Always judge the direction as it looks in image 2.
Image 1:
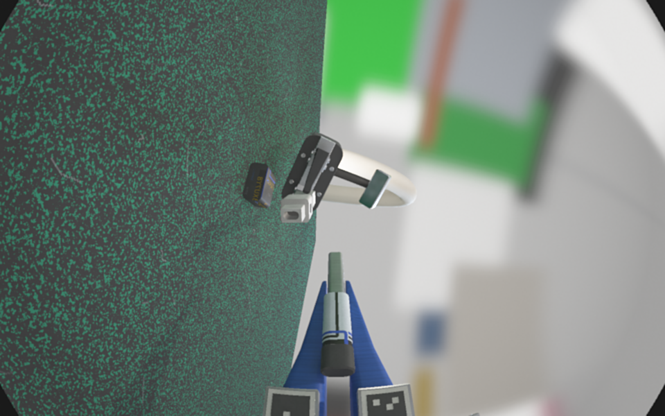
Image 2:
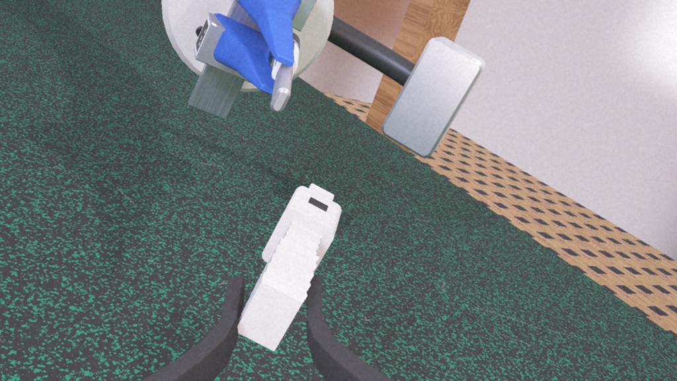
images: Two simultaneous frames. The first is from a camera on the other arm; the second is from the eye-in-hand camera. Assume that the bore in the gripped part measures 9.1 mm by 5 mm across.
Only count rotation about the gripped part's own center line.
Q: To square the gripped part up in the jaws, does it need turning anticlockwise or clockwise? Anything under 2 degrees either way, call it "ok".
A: Anticlockwise
